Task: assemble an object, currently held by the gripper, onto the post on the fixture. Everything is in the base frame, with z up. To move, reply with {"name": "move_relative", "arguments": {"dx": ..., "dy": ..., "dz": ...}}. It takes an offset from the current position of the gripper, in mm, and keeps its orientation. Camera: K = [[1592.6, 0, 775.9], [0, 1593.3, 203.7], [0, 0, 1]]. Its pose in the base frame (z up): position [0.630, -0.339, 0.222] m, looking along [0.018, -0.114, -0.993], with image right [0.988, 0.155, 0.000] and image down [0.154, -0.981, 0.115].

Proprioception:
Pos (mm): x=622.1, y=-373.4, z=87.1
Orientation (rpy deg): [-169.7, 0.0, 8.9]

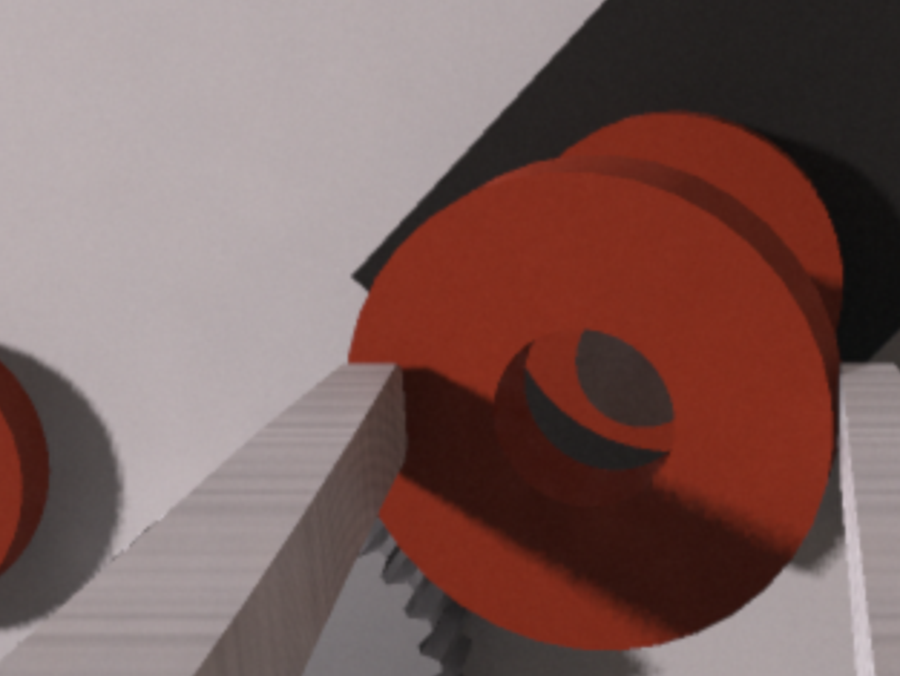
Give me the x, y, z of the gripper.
x=622.1, y=-373.4, z=87.1

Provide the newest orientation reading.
[-169.7, 0.0, 8.9]

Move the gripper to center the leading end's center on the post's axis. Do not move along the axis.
{"name": "move_relative", "arguments": {"dx": 2.1, "dy": 0.2, "dz": 0.0}}
